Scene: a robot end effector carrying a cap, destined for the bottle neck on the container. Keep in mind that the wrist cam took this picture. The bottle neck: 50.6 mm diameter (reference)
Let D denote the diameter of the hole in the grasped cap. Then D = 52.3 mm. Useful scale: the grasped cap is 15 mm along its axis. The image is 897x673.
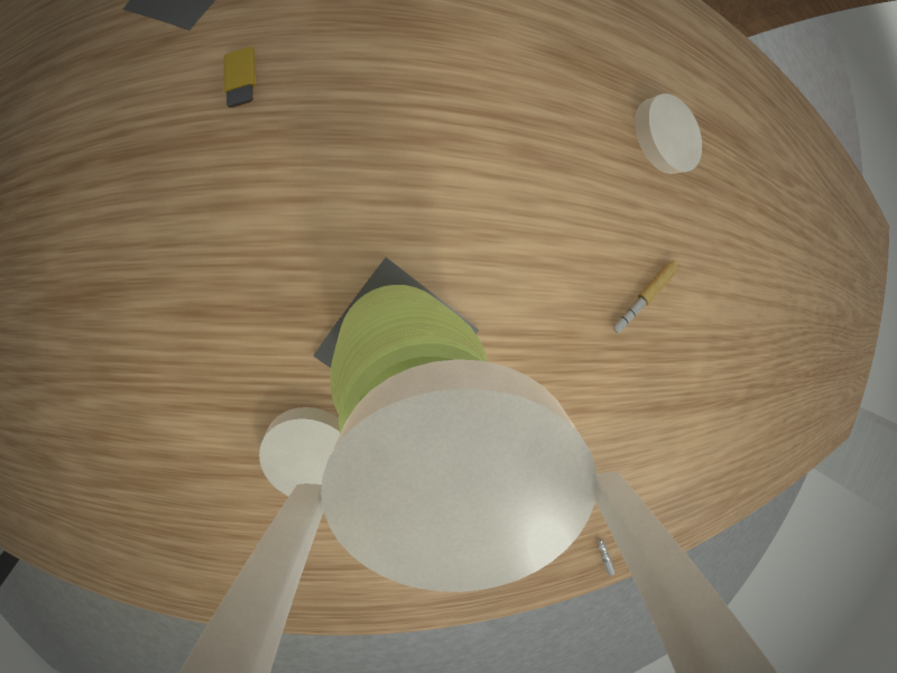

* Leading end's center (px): [458, 472]
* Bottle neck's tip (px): [426, 424]
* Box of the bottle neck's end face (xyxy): [342, 343, 504, 489]
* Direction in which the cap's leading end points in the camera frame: [-0.02, -0.27, 0.96]
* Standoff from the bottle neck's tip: 25.0 mm
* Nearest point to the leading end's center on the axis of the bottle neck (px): [445, 474]
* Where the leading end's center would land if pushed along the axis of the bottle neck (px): [436, 423]

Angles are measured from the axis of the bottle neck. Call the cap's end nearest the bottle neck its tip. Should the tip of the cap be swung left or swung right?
It should be swung left.

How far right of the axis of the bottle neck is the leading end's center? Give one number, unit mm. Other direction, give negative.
+2.8

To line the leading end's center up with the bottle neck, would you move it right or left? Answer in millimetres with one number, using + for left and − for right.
+2.8
